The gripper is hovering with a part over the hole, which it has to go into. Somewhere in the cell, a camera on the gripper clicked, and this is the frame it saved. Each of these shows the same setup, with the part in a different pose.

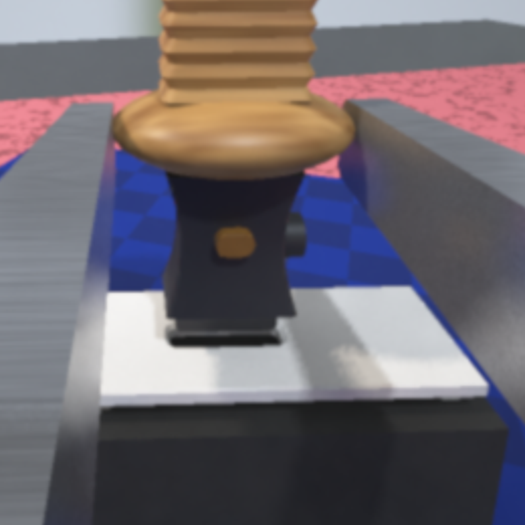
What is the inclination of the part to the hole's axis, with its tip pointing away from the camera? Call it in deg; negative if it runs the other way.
0
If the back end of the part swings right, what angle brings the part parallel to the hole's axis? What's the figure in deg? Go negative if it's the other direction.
0
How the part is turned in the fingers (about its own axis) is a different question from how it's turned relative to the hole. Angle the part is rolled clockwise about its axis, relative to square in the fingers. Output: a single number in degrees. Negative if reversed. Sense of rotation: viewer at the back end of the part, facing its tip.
0
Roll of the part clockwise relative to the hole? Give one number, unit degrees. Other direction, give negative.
0

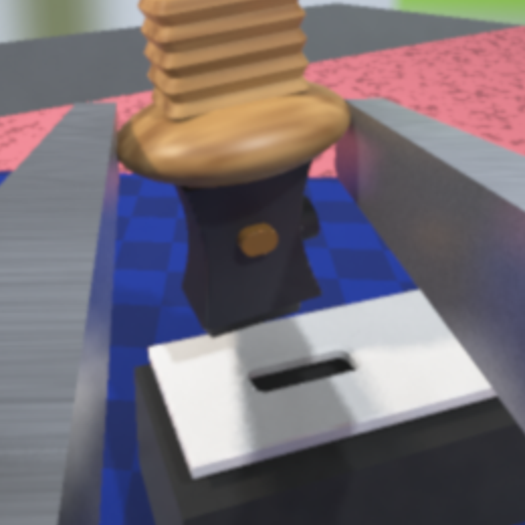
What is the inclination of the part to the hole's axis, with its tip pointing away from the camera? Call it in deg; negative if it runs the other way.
3
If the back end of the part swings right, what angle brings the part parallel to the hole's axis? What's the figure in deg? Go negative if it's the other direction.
5
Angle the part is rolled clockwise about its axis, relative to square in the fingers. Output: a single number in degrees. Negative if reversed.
-13
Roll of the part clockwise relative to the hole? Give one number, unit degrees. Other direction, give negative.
0

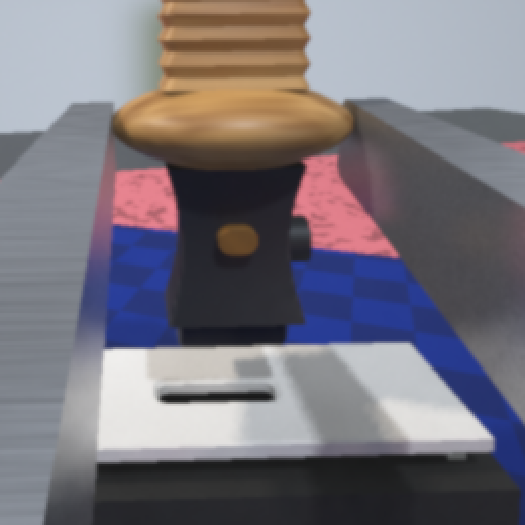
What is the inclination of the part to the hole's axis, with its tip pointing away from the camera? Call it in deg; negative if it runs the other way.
0
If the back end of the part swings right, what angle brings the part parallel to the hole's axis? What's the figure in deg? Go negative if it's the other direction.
0
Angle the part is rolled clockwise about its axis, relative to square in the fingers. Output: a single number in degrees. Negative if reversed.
0
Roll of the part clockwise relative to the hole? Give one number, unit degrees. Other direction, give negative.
0

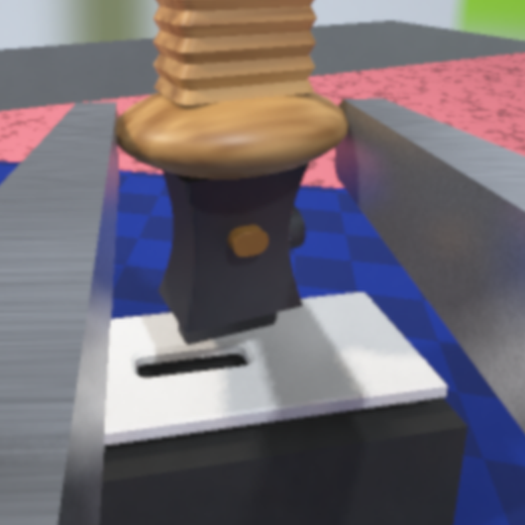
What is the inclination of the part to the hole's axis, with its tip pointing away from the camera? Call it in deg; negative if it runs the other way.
-1
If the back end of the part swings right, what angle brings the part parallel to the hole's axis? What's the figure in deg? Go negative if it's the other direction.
0
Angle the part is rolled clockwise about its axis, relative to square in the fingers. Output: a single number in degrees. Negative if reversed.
-17
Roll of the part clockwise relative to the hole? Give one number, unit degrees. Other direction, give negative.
-9

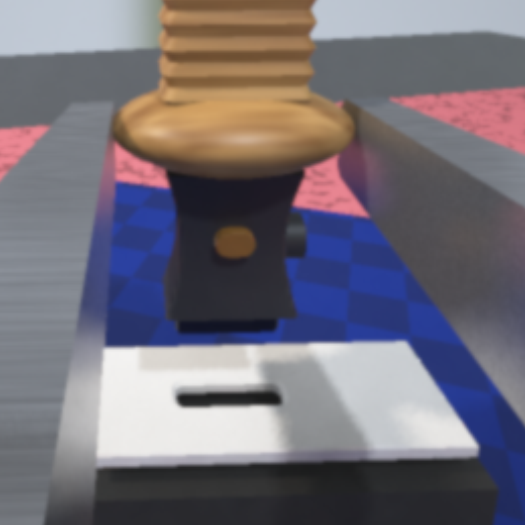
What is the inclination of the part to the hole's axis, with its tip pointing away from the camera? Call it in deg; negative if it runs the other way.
0
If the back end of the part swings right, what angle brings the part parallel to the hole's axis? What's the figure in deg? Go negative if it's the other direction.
0
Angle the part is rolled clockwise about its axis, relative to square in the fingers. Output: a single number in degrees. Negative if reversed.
0
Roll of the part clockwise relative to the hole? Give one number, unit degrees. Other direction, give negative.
0

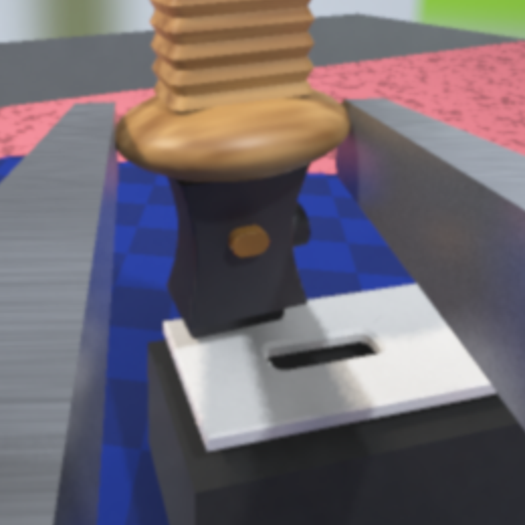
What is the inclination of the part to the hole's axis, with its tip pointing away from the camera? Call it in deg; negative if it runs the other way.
1
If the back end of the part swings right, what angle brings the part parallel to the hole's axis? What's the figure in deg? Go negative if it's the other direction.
2
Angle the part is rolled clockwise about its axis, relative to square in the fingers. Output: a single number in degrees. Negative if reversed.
-13
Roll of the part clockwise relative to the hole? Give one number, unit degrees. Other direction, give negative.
-2

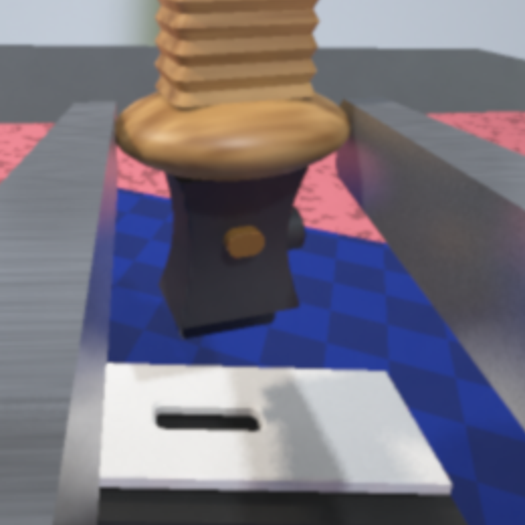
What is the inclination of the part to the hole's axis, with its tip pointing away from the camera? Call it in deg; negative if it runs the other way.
1
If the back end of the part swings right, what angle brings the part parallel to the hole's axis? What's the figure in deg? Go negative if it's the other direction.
3
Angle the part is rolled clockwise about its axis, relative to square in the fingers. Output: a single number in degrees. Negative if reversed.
-13
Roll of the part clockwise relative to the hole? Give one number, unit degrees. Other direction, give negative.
-13

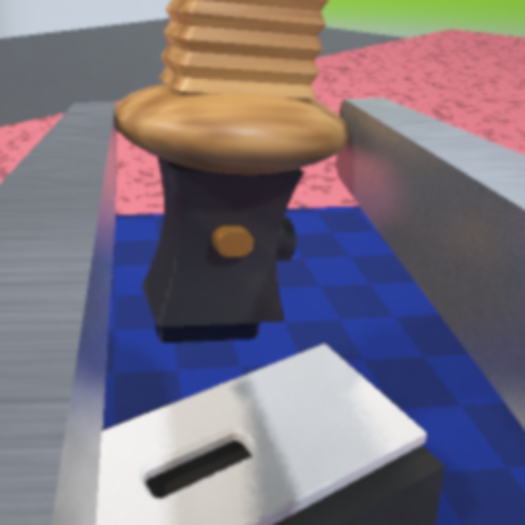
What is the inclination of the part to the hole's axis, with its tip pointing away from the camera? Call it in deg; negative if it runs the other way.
-7
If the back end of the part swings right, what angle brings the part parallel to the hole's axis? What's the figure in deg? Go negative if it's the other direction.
-5
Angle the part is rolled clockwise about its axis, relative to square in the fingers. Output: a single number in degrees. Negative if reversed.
-11
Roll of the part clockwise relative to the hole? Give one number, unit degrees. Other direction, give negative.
14
